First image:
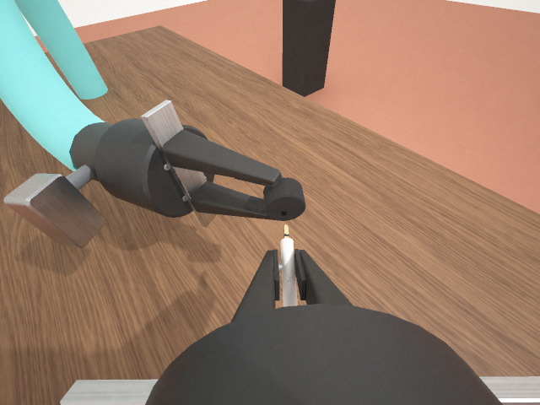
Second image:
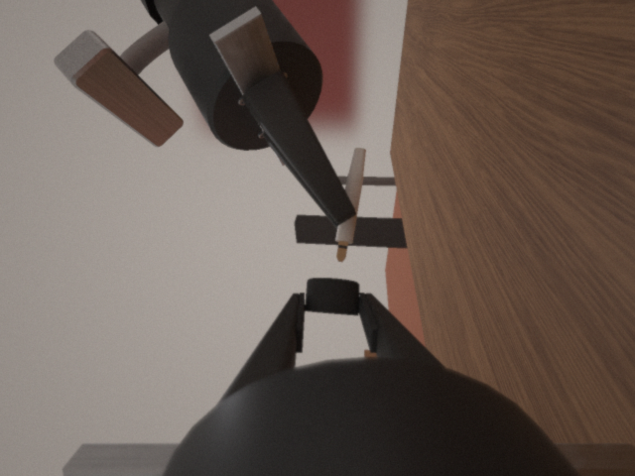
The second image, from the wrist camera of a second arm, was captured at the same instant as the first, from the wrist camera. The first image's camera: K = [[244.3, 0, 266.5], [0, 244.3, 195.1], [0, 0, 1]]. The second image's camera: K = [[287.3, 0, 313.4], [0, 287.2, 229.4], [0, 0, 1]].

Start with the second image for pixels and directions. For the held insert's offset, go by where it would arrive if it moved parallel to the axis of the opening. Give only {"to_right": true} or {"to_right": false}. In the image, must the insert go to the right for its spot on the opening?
{"to_right": true}

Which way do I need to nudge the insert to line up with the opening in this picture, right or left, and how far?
Right, 1.5 mm

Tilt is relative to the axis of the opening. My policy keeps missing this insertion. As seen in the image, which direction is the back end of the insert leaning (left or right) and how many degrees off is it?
Right, 7 degrees

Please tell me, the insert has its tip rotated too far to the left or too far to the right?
Too far to the left.

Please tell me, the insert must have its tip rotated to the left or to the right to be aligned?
To the right.

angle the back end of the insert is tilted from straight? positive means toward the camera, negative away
+4°

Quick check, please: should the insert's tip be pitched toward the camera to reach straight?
Yes
